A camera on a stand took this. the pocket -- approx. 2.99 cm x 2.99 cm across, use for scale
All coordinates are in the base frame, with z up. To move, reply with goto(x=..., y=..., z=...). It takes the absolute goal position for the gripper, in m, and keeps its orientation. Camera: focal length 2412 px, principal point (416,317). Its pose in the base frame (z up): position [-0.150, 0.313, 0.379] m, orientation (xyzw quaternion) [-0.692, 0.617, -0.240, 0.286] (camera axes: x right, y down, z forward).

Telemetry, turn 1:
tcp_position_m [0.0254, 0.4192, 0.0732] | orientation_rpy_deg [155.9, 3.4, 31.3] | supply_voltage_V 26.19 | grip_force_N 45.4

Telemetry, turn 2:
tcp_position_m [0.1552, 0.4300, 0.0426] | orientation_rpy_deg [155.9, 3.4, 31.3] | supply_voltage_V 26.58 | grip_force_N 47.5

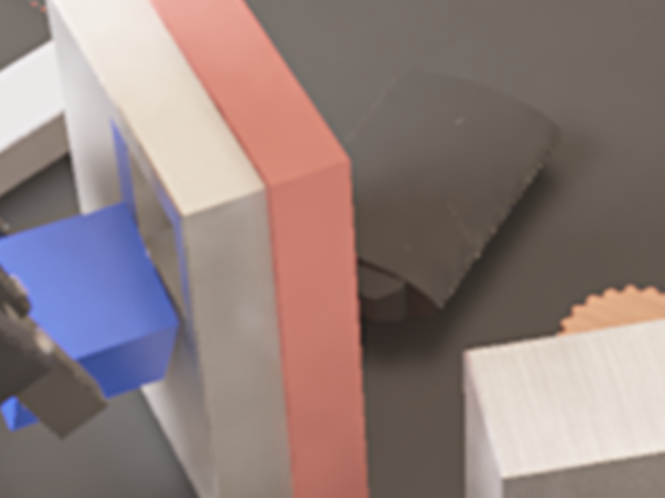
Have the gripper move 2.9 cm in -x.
goto(x=0.1262, y=0.4300, z=0.0426)
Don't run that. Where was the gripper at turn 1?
[0.0254, 0.4192, 0.0732]
